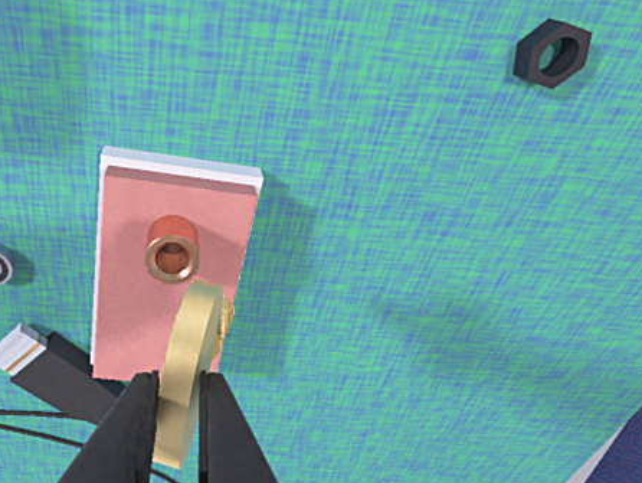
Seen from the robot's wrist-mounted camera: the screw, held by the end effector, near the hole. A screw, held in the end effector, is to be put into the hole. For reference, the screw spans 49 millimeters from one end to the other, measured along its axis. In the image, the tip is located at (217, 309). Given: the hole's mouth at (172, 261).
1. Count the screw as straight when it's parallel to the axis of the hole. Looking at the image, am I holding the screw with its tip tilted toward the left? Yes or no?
No

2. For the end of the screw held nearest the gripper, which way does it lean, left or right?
left

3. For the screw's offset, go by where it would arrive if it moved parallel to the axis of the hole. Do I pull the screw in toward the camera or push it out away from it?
Pull it in toward the camera, 5.3 mm.

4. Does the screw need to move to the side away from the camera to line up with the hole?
No

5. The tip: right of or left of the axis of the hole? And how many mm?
right, 12.6 mm

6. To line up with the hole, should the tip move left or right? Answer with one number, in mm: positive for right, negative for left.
-12.6

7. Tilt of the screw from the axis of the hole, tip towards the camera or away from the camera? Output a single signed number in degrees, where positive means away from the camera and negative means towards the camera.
10

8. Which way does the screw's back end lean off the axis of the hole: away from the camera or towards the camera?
towards
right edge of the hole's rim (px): (189, 260)
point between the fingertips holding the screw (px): (179, 385)
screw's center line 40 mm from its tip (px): (182, 387)
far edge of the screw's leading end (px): (216, 324)
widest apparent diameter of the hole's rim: 35 px
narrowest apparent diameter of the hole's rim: 31 px
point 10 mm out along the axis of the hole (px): (171, 277)
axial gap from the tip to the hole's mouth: 19.9 mm
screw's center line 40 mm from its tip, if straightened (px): (229, 415)
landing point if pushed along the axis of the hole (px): (213, 274)
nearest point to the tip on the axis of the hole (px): (171, 295)
